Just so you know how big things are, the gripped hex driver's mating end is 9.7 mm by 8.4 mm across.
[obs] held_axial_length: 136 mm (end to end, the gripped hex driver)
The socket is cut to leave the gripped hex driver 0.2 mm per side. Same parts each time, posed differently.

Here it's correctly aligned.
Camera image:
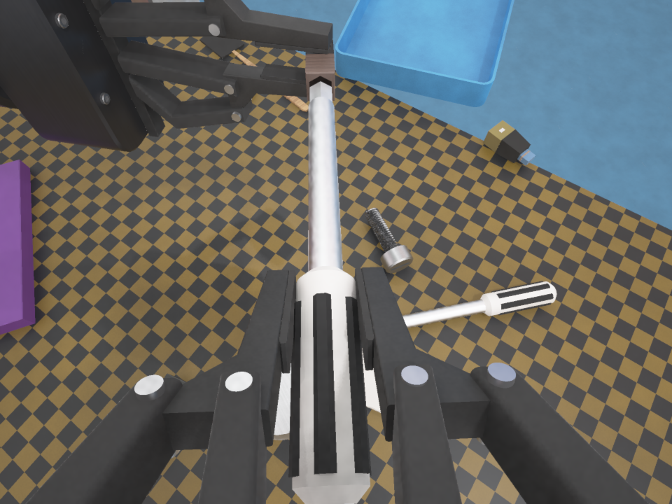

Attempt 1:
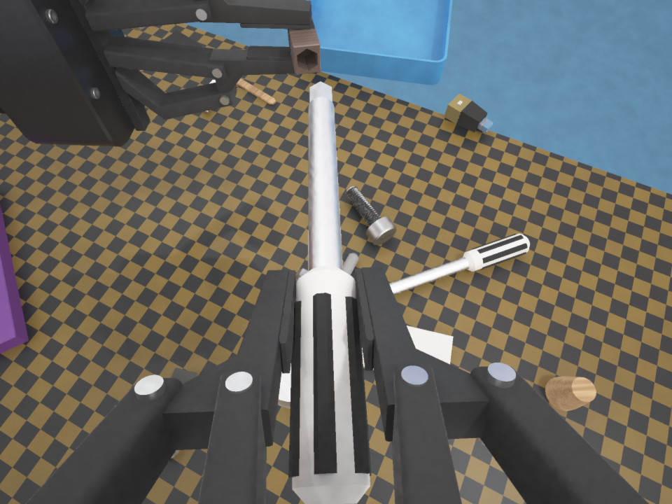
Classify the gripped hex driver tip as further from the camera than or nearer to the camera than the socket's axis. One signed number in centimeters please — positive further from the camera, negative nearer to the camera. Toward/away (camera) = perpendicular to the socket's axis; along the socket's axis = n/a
-0.1
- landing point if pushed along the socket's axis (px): [310, 56]

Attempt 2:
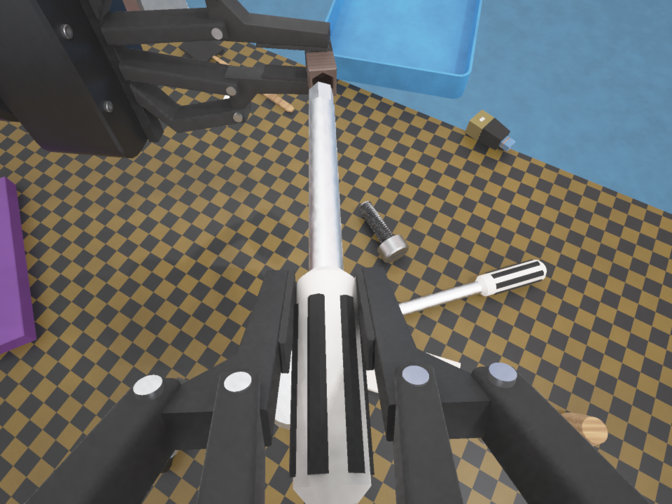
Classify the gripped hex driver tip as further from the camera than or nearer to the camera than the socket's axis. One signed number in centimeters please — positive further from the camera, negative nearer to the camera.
-0.4
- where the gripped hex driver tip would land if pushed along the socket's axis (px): [318, 75]

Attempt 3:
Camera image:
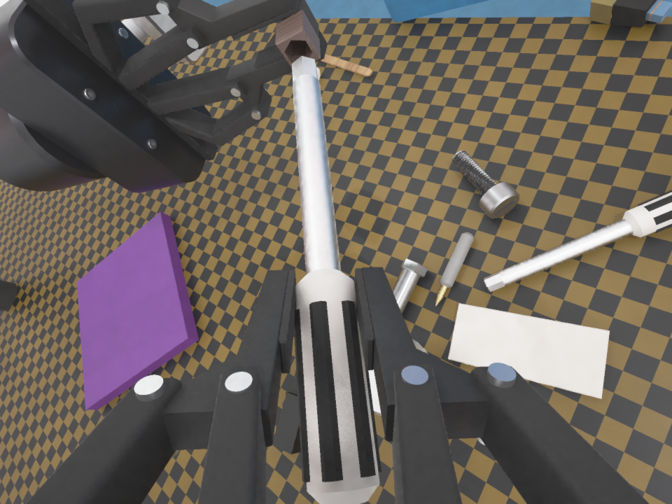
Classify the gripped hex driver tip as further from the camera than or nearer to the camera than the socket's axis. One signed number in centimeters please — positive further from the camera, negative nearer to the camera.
0.3
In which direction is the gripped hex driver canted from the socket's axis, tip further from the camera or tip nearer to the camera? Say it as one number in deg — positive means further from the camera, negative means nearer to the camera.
-5
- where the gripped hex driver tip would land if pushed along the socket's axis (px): [304, 60]

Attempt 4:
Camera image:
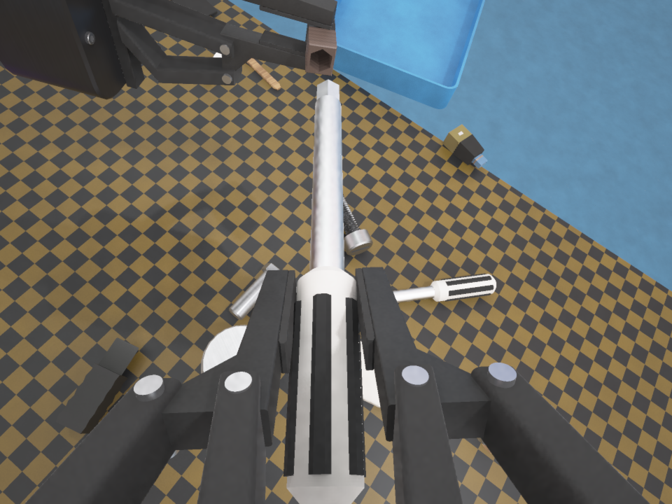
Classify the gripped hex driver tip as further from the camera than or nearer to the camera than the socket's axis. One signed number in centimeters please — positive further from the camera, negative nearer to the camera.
0.0
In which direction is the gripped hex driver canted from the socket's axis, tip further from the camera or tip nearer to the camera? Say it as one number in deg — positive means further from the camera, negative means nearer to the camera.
1
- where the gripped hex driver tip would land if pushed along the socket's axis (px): [326, 61]
